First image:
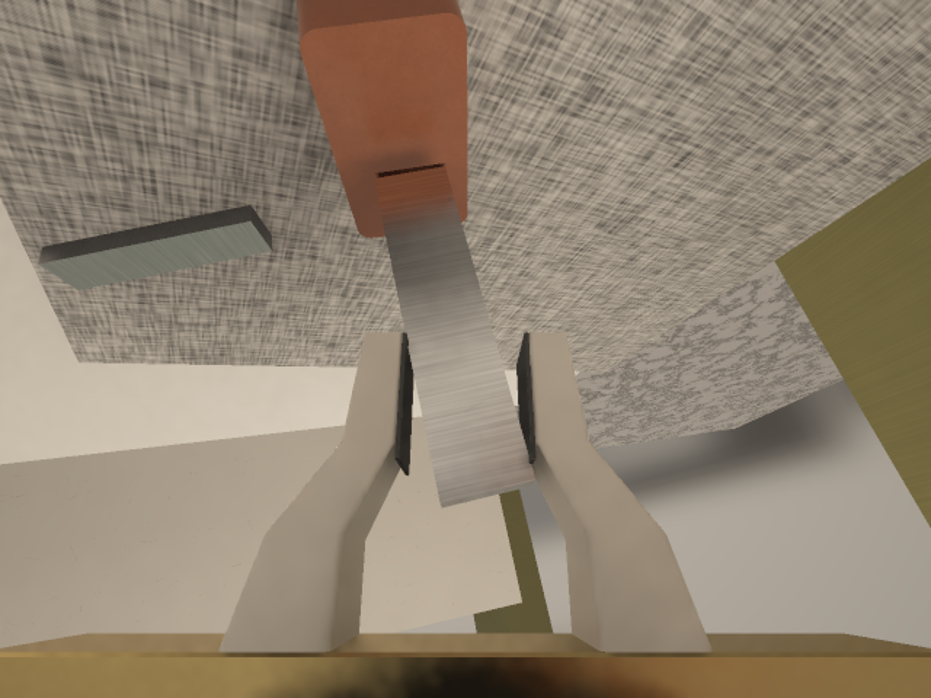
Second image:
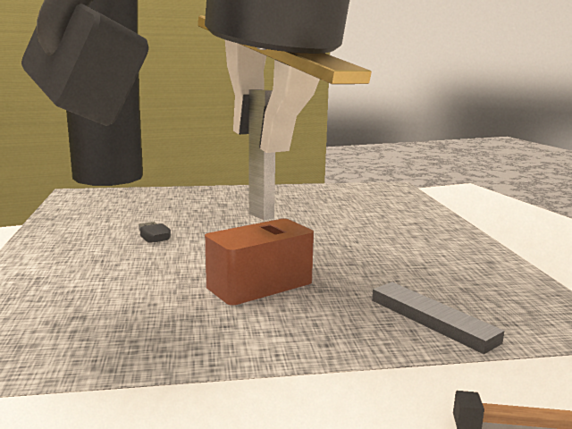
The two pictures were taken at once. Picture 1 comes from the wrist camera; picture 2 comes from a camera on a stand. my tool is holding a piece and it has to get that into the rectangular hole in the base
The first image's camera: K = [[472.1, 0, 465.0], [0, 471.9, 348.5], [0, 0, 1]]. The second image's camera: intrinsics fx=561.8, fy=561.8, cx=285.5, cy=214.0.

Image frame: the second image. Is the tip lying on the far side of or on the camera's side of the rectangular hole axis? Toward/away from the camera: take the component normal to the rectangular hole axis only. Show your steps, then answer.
The second image: tip at [261, 216], rectangular hole at [272, 229]
The first image: tip at [411, 184], rectangular hole at [412, 181]
Let g be the gap along the axis, d the offset away from the second image's camera, and s the offset to the right in the second image
s ≈ -6.5 mm
In the second image it looks 7.2 mm out along the axis: 0.95 g + 0.32 d = 7.2
In the first image it looks -0.4 mm across the axis (right is positive): 0.81 d - 0.58 s = -0.4
Solving: g = 9.3 mm, d = -5.1 mm
=> camera's side
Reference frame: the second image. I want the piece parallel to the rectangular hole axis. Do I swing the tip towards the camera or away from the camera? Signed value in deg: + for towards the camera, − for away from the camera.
-3
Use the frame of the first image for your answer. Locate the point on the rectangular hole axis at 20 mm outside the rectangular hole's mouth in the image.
[424, 244]
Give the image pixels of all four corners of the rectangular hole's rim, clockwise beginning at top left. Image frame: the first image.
[377, 174], [443, 164], [445, 187], [382, 196]
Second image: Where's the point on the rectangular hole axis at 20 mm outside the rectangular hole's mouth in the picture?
[273, 195]
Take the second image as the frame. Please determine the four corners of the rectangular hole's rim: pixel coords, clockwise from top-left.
[259, 226], [270, 224], [286, 232], [275, 234]
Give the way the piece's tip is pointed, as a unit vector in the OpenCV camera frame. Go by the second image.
[-0.02, 0.97, 0.25]
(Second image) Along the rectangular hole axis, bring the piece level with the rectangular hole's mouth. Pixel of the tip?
[261, 232]
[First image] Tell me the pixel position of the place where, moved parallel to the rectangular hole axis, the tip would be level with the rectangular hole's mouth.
[405, 154]
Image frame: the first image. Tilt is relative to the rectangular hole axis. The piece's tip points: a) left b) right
a
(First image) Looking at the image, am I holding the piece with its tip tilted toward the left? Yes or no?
Yes
